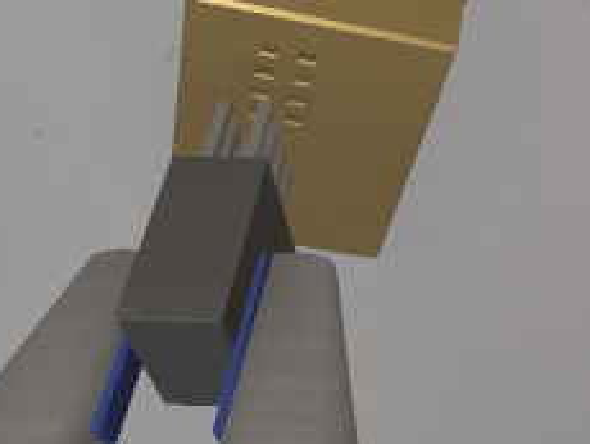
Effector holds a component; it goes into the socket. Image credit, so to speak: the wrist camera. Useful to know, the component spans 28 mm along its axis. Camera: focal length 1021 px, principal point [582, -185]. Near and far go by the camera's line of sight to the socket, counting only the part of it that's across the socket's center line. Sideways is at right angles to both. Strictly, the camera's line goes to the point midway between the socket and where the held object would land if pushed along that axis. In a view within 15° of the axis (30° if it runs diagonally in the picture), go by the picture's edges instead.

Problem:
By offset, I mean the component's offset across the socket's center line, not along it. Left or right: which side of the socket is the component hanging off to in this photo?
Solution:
left

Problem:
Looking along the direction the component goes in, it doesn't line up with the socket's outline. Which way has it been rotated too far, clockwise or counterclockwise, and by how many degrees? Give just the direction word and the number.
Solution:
counterclockwise 16

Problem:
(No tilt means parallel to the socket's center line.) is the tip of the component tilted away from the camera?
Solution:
yes
